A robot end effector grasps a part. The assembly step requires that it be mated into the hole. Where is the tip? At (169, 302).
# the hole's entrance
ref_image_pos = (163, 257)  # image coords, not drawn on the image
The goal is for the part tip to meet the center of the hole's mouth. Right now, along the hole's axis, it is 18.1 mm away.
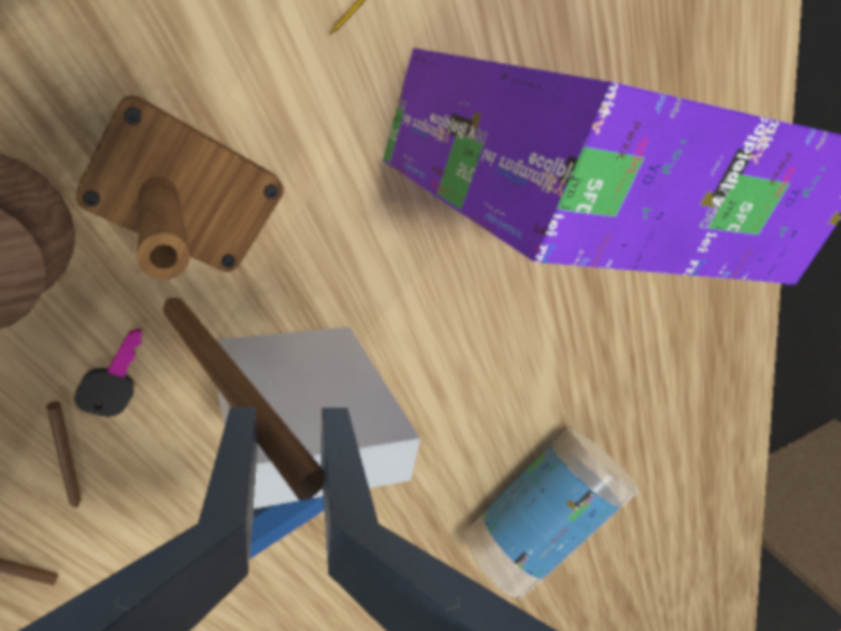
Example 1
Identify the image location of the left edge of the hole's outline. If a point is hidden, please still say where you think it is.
(149, 258)

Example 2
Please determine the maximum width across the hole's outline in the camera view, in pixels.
28

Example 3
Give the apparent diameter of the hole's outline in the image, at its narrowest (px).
24

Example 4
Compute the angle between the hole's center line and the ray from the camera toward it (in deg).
26

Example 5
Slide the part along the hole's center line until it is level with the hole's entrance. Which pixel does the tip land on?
(166, 269)

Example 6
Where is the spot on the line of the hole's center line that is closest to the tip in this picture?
(166, 288)

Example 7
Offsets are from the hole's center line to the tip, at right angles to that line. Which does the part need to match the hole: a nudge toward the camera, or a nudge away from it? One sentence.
It needs a nudge toward the camera.

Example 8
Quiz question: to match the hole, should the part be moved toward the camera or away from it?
Toward it

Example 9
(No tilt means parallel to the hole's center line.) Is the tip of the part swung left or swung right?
It's swung left.

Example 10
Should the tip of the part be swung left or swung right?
It should be swung right.
